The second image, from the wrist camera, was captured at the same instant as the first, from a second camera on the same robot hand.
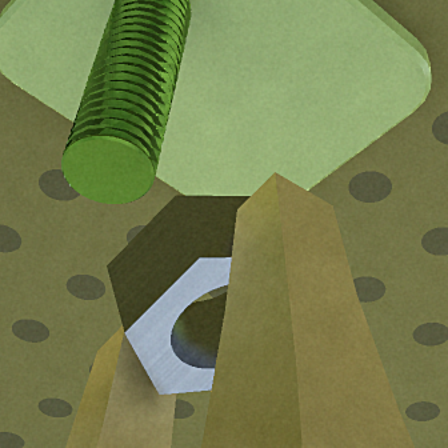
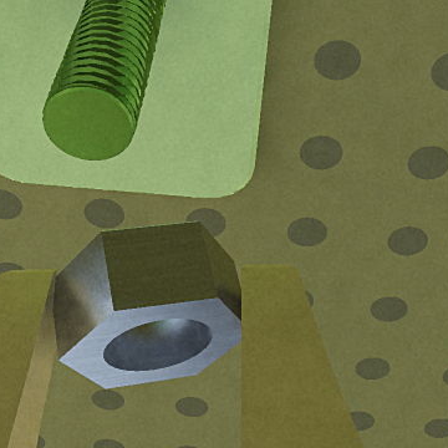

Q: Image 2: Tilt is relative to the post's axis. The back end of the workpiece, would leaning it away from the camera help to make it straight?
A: No

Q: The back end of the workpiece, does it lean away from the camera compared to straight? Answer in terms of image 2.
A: Yes

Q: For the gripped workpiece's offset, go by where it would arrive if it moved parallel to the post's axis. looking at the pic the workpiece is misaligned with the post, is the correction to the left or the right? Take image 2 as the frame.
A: to the left

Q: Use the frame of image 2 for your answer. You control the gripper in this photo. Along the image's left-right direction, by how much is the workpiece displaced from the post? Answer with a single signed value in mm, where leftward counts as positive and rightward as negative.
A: -9 mm

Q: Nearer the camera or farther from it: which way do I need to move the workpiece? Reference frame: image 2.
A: Nearer the camera.

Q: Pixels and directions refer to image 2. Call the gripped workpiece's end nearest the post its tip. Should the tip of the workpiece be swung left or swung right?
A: It should be swung right.

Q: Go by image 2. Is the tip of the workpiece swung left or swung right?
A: It's swung left.
